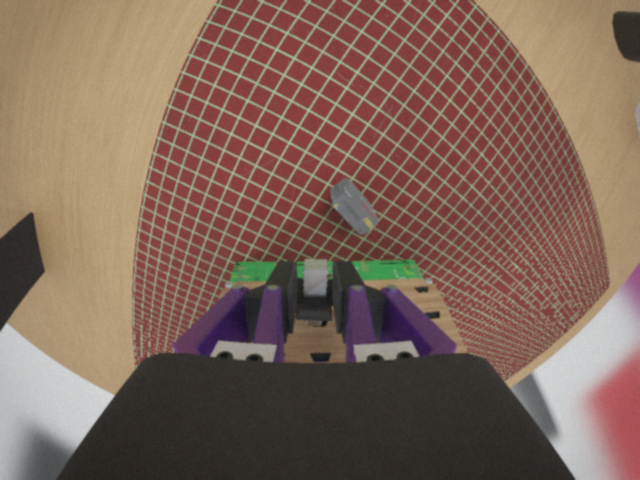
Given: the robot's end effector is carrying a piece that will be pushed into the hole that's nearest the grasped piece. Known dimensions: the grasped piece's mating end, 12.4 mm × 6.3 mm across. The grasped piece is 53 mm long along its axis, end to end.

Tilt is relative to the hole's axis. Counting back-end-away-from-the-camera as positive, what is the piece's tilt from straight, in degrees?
-2 degrees
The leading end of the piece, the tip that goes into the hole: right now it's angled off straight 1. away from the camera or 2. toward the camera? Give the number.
1
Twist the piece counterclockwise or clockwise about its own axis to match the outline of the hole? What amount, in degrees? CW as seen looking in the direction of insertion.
counterclockwise, 3°
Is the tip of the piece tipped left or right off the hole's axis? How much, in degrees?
left, 1°
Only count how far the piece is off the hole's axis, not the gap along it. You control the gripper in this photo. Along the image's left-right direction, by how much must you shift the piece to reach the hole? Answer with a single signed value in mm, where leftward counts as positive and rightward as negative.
-3.5 mm
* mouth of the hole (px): (318, 322)
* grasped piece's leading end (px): (313, 322)
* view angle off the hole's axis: 38°
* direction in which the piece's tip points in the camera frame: [-0.04, 0.81, 0.59]
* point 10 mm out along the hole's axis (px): (319, 313)
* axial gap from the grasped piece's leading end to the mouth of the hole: 0.3 mm
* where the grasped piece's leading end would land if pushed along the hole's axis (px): (313, 322)
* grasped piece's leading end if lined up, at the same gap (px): (319, 322)
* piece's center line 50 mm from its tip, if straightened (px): (314, 265)
